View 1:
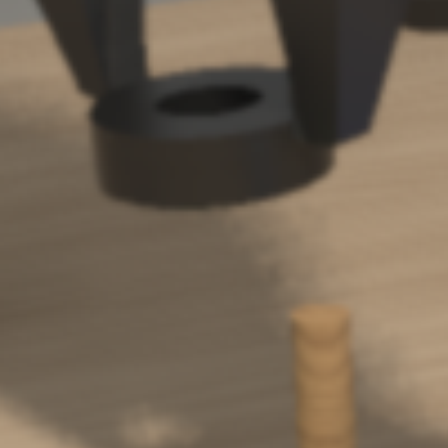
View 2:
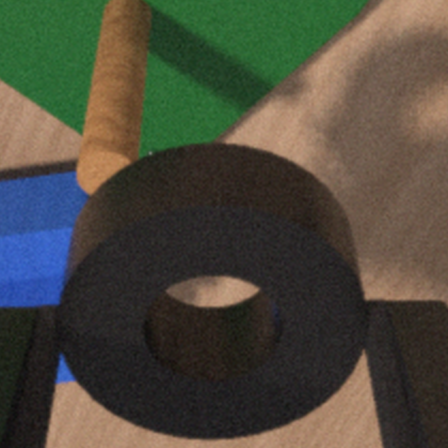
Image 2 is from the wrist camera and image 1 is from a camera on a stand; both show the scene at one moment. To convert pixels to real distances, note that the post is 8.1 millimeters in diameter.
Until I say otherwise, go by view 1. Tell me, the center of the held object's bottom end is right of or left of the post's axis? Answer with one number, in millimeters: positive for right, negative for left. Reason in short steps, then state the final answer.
Leading end at (215, 171), post at (320, 313)
Gap along the axis ≈ 18.8 mm
Pushed straight on, it lands at (223, 302)
Its miss has a component of 97.0 px left
Scale that way ≈ 7.36 px/mm
Offset = 97.0 / 7.36 = 13.2 mm
Answer: -13.2
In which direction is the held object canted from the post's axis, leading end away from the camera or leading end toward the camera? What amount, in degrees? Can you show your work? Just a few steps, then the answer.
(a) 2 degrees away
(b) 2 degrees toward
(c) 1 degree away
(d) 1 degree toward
If it were straight, the held object would be seen about 74° from end-on
It's seen about 72° from end-on
Its rear end leans 74 - 72 = 2° toward the camera, so its leading end points away from the camera
Answer: a
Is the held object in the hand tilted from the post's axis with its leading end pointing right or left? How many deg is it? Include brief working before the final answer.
Leading end at (215, 171)
10 mm back along its center line: (209, 100)
If it were straight, that would be at (211, 100)
The difference has a component of 2.3 px left
At about 7.46 px/mm, that's 2.3 / 7.46 = 0.3 mm
Its rear end leans asin(0.3 / 10) = 2° that way, so its leading end points right
Answer: 2 degrees right
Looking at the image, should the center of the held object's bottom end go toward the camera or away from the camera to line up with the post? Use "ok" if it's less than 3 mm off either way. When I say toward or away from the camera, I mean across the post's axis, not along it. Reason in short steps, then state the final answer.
View 1: leading end at (215, 171), post at (320, 313)
View 2: leading end at (212, 258), post at (106, 175)
Let g be the gap along the axis, d the offset away from view 1's camera, and s the offset to the right in view 1
s ≈ -13.2 mm
In view 1 it looks 19.9 mm out along the axis: 0.95 g + 0.32 d + 0.01 s = 19.9
In view 2 it looks 13.2 mm across the axis (right is positive): 0.81 d - 0.59 s = 13.2
Solving: g = 18.8 mm, d = 6.7 mm
Answer: Toward
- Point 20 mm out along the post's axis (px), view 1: (314, 170)
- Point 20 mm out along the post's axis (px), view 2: (90, 298)
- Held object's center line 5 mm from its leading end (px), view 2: (212, 292)
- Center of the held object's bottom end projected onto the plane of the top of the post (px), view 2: (210, 147)
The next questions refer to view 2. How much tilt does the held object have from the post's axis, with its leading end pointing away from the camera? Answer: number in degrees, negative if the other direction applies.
+3
